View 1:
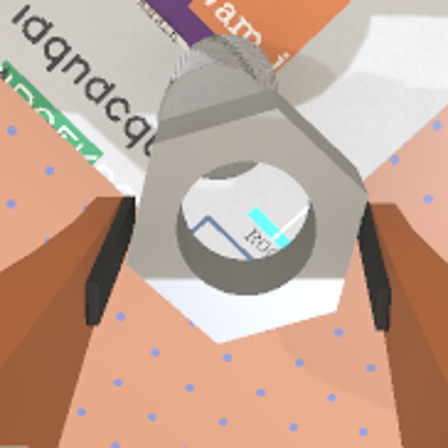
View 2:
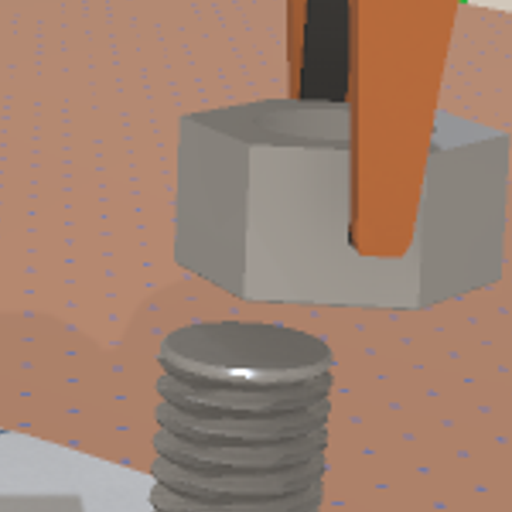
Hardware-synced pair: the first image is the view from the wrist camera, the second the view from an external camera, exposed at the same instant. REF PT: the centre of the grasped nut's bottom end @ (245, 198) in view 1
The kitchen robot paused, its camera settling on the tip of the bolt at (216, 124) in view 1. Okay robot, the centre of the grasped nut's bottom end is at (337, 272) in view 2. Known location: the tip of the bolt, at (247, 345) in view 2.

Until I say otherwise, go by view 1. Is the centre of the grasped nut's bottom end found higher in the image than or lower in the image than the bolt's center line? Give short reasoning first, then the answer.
Leading end at (245, 198), bolt at (216, 124)
Gap along the axis ≈ 5.7 mm
Pushed straight on, it lands at (246, 186)
Its miss has a component of 62.2 px down in the image
Scale that way ≈ 7.36 px/mm
Offset = 62.2 / 7.36 = 8.5 mm
So: Lower
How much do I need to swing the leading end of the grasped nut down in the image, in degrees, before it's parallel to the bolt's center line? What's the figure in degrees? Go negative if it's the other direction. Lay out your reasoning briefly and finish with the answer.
Leading end at (245, 198)
10 mm back along its center line: (246, 221)
If it were straight, that would be at (243, 223)
The difference has a component of 2.0 px up in the image
At about 7.93 px/mm, that's 2.0 / 7.93 = 0.3 mm
Its back end leans asin(0.3 / 10) = 2° that way, so its leading end points down in the image
So: -2
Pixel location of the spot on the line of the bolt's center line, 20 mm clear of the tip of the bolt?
(207, 164)
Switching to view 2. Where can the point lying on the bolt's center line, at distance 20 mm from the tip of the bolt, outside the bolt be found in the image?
(264, 123)
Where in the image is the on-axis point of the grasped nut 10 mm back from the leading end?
(342, 164)
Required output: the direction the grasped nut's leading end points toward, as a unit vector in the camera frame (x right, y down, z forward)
[-0.05, 0.98, 0.18]
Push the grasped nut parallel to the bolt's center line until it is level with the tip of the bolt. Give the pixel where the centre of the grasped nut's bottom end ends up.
(332, 333)
